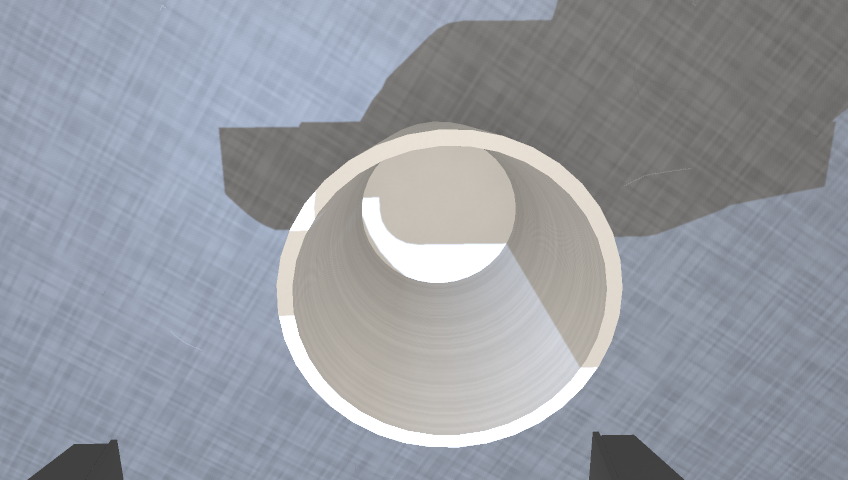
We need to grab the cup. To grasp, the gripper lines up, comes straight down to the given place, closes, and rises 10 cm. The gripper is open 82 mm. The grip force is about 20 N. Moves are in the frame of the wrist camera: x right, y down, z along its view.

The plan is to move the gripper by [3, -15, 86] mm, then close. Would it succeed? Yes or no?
No

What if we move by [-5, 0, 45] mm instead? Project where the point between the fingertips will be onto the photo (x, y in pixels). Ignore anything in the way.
[353, 411]

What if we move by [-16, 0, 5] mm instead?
[270, 459]

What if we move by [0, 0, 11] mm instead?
[362, 450]

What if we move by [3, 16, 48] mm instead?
[388, 475]

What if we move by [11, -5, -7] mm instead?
[420, 448]
